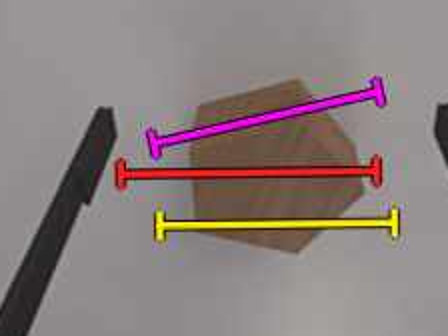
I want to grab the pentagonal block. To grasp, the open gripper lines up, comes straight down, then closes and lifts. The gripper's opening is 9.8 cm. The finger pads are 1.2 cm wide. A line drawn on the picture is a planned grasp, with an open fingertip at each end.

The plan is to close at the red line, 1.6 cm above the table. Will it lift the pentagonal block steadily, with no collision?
Yes
